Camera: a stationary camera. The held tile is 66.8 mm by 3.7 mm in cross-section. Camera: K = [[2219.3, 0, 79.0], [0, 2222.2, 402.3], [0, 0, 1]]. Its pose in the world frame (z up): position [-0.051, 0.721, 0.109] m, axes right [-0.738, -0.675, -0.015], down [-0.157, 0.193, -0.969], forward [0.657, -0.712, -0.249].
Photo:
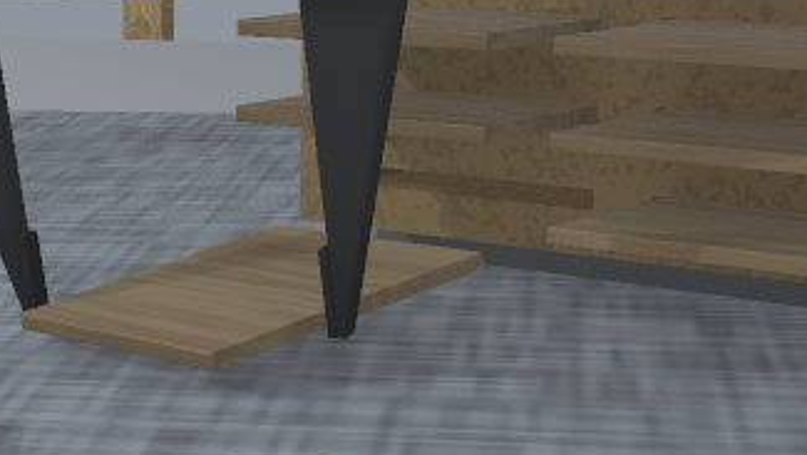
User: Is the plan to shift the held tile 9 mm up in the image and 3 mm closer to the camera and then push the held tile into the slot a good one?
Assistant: No. Tilt the held tile's rear end 5 degrees up in the image and 13 degrees closer to the camera, pivoting on its leading end. Twist it 3 degrees clockwise, as seen from its rear end. Then make that move, and guide it straight in.

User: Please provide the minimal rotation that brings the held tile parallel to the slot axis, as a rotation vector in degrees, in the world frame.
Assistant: [8, 0, 11]

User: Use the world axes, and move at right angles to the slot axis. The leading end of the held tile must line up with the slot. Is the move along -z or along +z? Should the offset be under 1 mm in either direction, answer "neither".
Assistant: +z

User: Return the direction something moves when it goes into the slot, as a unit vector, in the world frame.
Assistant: [0.00, -1.00, 0.00]

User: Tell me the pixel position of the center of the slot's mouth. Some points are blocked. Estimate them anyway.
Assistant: [466, 186]

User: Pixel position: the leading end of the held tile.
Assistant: [376, 245]

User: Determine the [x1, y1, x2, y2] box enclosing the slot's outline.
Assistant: [349, 164, 593, 210]

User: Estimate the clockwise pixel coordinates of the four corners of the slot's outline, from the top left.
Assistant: [349, 164], [593, 189], [592, 210], [349, 183]

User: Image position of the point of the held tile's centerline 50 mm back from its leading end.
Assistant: [207, 305]

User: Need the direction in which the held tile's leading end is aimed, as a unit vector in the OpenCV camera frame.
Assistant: [0.80, -0.30, 0.53]

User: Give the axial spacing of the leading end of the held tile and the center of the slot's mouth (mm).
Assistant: 37 mm

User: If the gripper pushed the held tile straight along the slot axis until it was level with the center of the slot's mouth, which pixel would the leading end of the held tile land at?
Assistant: [465, 223]

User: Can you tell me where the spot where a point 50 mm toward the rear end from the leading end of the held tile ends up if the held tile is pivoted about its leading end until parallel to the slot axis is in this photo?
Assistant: [239, 279]

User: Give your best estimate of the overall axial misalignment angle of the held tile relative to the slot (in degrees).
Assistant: 14 degrees
